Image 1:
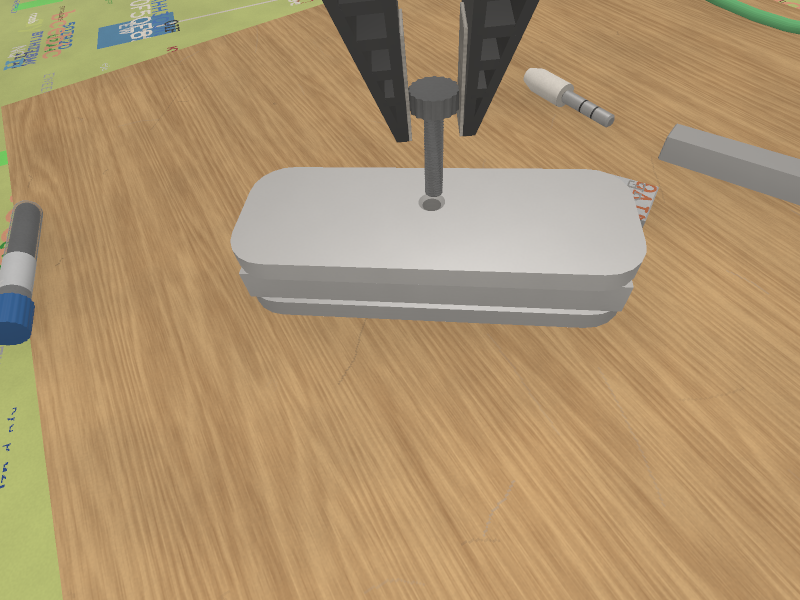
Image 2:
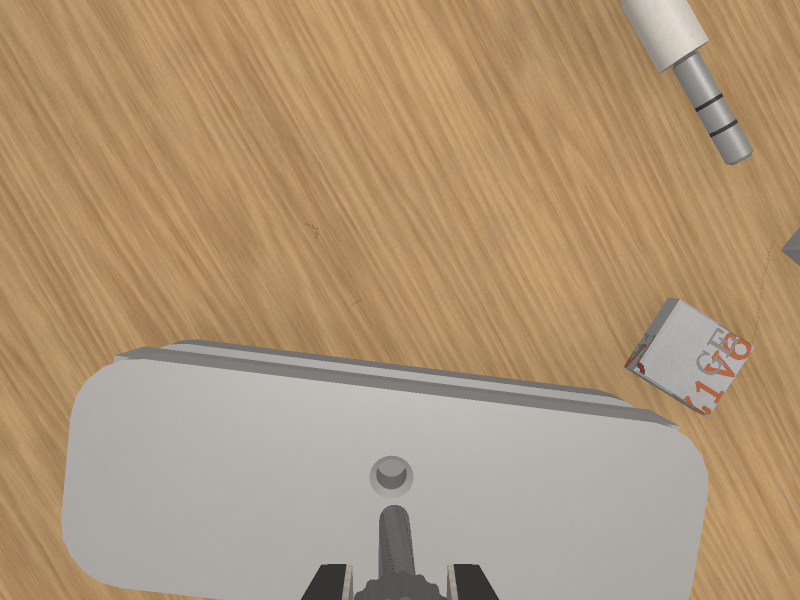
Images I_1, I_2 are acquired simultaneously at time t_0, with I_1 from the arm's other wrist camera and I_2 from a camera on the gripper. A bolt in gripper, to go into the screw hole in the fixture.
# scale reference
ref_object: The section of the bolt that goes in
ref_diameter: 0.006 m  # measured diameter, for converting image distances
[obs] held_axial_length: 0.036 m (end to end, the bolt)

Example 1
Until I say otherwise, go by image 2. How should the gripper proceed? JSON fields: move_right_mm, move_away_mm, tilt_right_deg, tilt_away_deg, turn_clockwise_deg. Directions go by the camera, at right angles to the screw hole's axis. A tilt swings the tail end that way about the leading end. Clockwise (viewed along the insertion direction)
{"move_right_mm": -0.5, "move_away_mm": -4.7, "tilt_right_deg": -1, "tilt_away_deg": 3, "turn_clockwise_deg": 0}

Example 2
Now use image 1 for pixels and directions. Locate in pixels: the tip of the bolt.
(433, 192)

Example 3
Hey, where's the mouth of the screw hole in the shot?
(431, 201)

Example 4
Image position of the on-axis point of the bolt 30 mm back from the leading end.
(433, 107)

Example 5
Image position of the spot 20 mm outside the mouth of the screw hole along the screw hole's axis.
(430, 154)

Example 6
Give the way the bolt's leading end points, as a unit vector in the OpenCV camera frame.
[0.05, 0.63, 0.77]

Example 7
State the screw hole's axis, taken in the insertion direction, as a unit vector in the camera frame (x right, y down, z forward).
[0.07, 0.60, 0.80]

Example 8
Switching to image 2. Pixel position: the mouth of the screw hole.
(391, 477)

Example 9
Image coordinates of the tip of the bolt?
(394, 518)

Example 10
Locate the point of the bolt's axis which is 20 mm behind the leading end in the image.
(397, 579)

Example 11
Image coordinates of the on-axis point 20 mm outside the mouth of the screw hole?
(391, 526)

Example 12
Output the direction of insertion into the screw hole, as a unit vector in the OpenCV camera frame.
[-0.02, -0.06, 1.00]

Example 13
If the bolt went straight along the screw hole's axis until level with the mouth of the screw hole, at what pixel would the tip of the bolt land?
(394, 498)

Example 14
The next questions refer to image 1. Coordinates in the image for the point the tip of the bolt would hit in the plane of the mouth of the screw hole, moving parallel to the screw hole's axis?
(434, 210)

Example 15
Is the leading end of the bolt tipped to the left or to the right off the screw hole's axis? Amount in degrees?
left, 1°

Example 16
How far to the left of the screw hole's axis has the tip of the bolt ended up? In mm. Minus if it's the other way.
-0.8

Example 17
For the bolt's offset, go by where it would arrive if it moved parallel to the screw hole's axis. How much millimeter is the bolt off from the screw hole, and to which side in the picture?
0.8 mm to the right
